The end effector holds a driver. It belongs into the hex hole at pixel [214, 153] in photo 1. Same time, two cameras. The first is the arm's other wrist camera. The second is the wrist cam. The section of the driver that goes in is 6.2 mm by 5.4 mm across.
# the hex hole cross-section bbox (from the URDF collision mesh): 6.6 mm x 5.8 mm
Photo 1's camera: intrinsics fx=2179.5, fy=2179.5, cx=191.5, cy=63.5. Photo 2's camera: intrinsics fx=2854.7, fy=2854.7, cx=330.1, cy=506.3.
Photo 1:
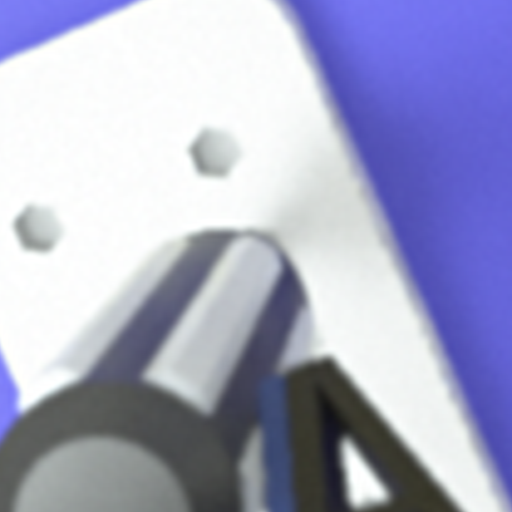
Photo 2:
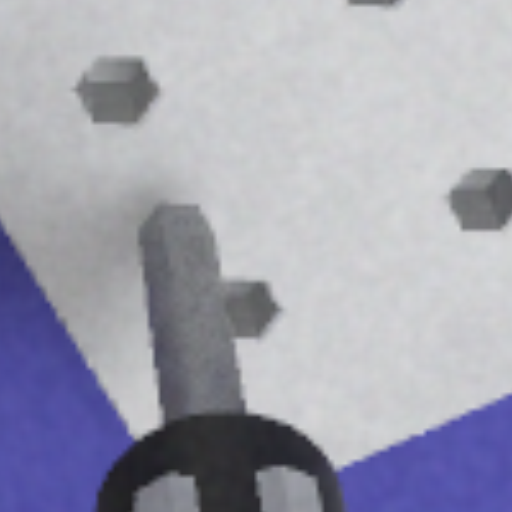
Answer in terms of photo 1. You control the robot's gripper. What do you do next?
Shift the driver 5.4 mm left and 10.6 mm up in the image. Then guide it straight in.
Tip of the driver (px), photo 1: (258, 251)
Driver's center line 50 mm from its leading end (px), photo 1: (207, 341)
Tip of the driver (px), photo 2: (175, 230)
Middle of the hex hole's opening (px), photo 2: (240, 312)
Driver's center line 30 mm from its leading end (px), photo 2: (209, 446)
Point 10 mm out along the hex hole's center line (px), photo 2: (252, 379)
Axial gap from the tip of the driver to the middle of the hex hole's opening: 3.7 mm
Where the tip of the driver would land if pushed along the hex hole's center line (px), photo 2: (172, 206)
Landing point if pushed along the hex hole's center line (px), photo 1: (261, 246)
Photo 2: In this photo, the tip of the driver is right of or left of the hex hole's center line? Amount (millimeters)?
Left, 4.1 mm
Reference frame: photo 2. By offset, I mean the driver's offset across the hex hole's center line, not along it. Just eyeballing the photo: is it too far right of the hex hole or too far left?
It's too far left.
